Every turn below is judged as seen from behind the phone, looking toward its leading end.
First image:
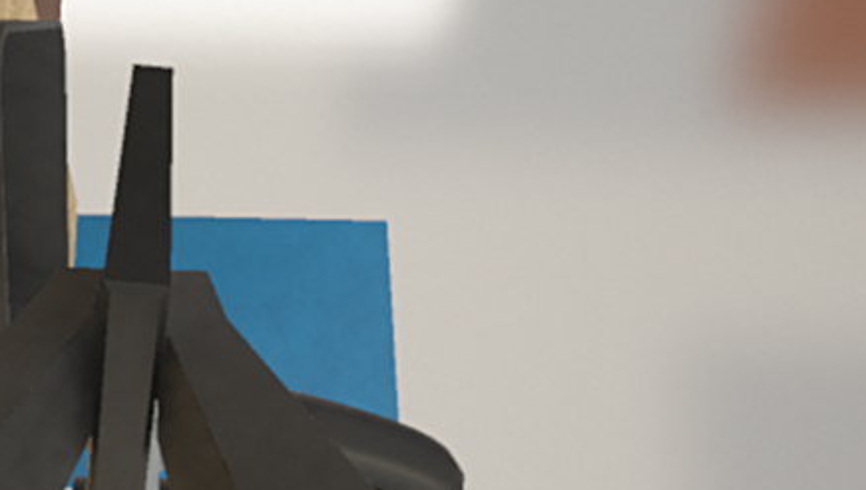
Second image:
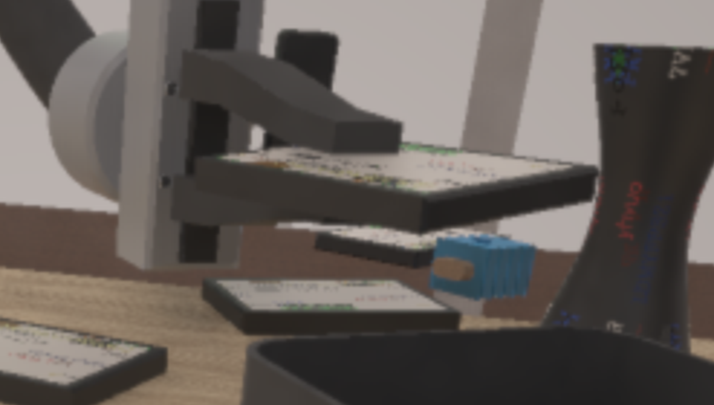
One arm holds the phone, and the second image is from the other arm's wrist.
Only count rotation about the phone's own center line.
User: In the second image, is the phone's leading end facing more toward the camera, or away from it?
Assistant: Toward
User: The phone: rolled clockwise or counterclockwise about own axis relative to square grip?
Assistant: Clockwise
